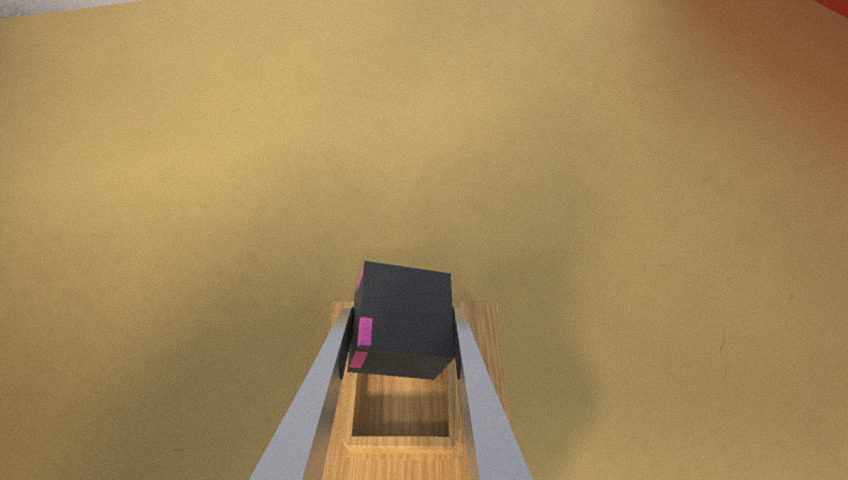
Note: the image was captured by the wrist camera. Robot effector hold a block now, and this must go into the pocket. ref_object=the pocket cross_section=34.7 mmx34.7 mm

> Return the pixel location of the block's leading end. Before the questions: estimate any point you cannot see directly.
(392, 335)

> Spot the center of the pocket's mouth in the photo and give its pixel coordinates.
(401, 386)

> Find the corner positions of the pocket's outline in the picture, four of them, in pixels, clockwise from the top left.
(360, 343), (446, 342), (449, 436), (351, 436)

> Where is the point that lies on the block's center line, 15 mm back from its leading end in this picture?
(402, 318)

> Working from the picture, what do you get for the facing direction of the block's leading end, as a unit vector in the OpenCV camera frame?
[-0.27, 0.57, 0.78]

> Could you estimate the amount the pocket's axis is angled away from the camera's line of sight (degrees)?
17

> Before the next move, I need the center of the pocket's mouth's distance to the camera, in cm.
16.9 cm

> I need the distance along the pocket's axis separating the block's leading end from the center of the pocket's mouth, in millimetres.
12.1

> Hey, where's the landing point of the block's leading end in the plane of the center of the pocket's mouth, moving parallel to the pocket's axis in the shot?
(395, 347)

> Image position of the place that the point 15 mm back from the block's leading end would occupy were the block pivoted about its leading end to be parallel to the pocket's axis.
(389, 317)

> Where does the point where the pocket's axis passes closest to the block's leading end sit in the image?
(399, 376)

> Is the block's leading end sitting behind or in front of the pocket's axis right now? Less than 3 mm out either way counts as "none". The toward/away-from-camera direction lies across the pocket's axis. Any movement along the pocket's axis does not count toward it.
Behind

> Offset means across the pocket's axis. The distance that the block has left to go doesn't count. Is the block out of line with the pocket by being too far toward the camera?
No

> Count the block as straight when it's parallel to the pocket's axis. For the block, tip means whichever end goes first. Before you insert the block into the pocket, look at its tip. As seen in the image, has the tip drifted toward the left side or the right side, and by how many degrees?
The left side, 17 degrees

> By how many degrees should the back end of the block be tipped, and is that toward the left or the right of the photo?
17°, toward the left.

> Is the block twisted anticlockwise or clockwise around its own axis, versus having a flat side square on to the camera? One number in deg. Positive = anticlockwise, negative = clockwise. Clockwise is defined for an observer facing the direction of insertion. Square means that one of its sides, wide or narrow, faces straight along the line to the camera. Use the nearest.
+25
